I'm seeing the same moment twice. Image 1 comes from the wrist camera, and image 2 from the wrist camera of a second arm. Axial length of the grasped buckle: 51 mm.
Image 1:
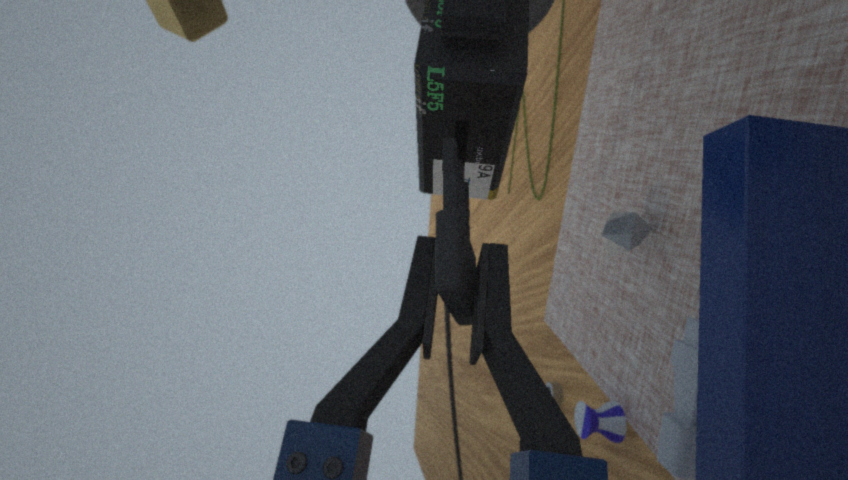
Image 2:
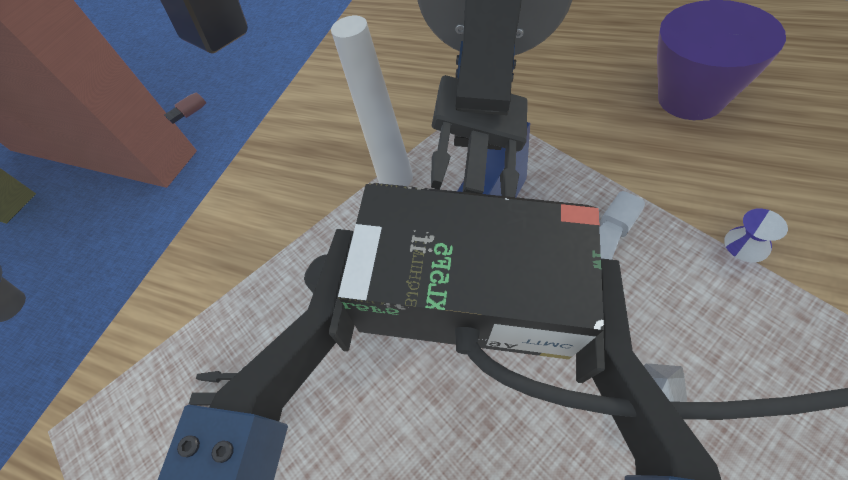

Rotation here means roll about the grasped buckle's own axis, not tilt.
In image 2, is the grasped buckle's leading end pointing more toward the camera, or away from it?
Toward
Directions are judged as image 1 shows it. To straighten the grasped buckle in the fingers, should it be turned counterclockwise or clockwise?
Clockwise
